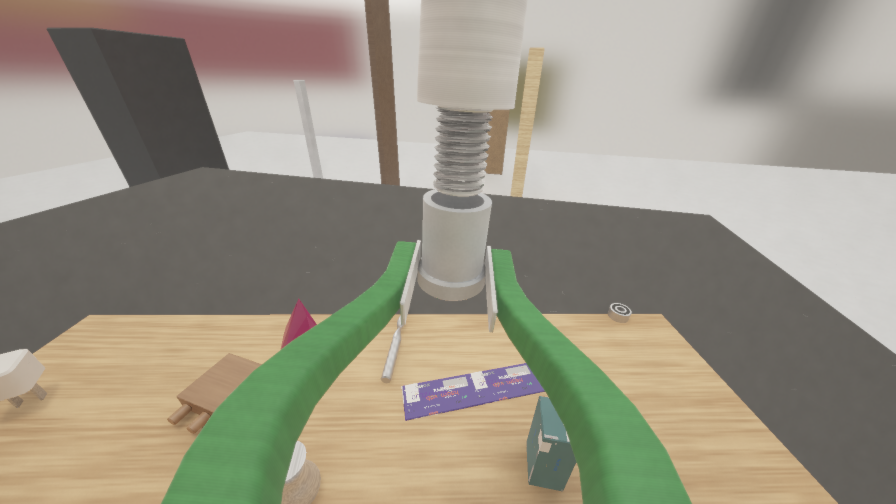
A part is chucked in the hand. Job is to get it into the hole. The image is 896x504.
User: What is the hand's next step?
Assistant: It's lined up and straight, so slide it straight in.
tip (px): x=458, y=188
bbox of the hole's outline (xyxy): [430, 189, 484, 209]
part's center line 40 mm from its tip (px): x=471, y=27
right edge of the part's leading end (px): x=481, y=190
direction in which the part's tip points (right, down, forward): [-0.06, 0.86, 0.51]
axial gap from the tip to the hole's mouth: 3.5 mm
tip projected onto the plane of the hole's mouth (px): x=457, y=198
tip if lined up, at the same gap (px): x=458, y=188
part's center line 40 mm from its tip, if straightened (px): x=471, y=27
